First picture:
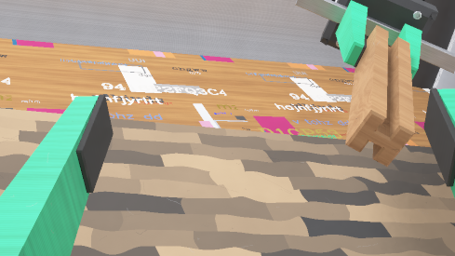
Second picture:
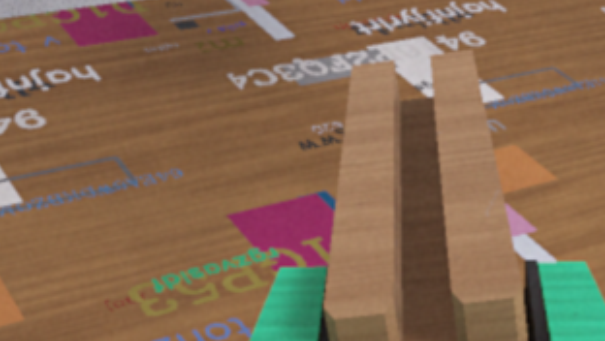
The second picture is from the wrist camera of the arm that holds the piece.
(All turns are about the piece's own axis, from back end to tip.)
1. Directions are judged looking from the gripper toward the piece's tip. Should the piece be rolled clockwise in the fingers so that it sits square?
Yes

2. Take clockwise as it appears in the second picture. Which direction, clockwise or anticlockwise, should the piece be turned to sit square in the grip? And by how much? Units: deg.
Clockwise, 6°

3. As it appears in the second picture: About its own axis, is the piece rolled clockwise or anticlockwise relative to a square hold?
Anticlockwise

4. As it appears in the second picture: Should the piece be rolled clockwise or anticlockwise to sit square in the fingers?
Clockwise
